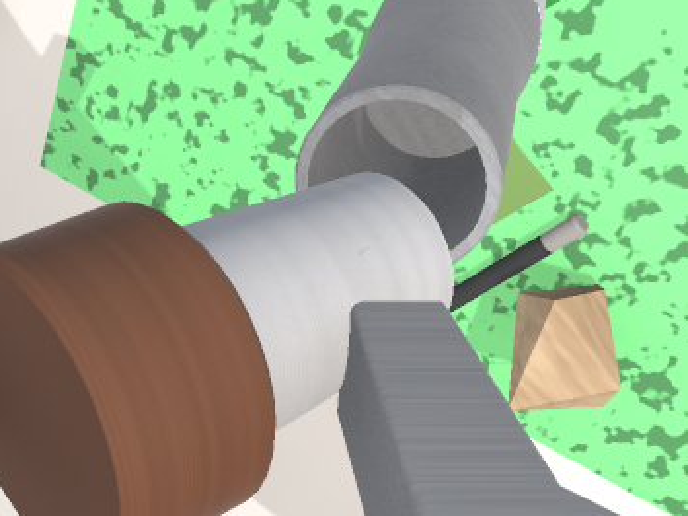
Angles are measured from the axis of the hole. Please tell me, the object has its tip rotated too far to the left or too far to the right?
Too far to the right.
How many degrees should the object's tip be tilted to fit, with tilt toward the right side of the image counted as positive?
-32°
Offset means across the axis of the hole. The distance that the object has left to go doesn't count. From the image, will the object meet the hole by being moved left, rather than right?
Yes
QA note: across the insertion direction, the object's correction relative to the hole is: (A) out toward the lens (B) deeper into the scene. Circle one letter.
B
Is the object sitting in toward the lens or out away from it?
in
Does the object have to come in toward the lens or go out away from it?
out
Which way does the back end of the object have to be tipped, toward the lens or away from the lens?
Toward the lens
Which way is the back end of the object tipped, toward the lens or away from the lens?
Away from the lens
